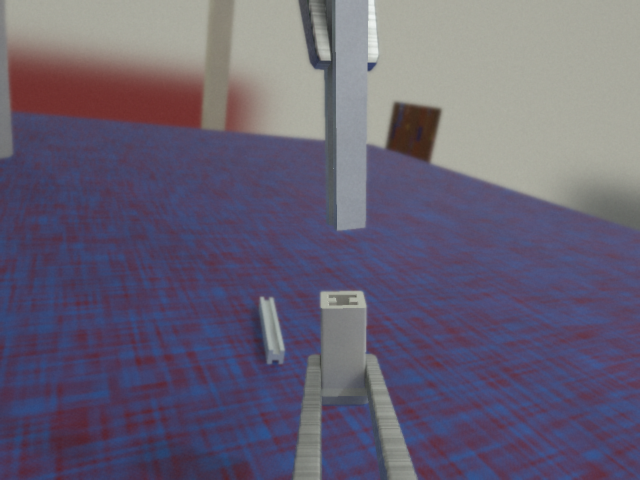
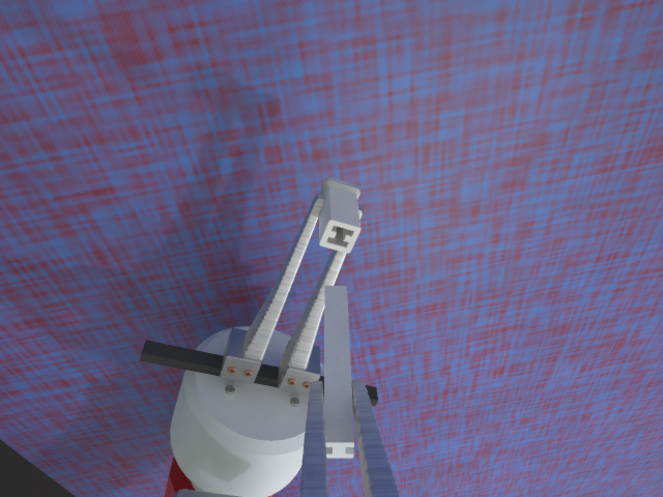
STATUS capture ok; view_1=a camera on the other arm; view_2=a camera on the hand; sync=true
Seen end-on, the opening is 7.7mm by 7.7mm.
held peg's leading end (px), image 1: (345, 225)
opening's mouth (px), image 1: (342, 299)
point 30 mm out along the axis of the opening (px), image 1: (343, 190)
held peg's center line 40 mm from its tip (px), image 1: (345, 49)
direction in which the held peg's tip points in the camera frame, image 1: [0.02, 0.95, 0.30]
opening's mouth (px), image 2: (340, 236)
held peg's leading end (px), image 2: (335, 293)
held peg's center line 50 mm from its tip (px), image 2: (338, 428)
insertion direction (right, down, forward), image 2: [-0.03, -0.62, 0.79]
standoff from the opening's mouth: 22.6 mm
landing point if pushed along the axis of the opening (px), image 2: (333, 252)
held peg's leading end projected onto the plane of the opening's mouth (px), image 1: (345, 310)

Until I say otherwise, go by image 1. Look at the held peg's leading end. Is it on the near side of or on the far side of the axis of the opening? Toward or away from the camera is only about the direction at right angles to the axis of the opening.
near side

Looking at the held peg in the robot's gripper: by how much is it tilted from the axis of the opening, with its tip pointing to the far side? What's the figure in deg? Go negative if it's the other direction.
2

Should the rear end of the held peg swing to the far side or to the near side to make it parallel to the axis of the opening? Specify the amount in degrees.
far side, 2°

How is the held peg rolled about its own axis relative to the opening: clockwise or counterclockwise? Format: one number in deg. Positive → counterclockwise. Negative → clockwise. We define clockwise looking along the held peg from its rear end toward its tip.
19

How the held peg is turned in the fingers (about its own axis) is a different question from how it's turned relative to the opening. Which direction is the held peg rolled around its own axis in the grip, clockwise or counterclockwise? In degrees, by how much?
0°

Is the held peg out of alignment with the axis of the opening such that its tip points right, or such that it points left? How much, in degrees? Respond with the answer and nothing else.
0°

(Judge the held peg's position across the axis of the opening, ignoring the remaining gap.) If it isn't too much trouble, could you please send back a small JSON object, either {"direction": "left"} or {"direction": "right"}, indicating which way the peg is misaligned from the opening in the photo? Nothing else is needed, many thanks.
{"direction": "right"}

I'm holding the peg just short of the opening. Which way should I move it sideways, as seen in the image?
Left.

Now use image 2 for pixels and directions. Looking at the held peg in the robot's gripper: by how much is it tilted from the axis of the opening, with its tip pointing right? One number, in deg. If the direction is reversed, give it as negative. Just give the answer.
1
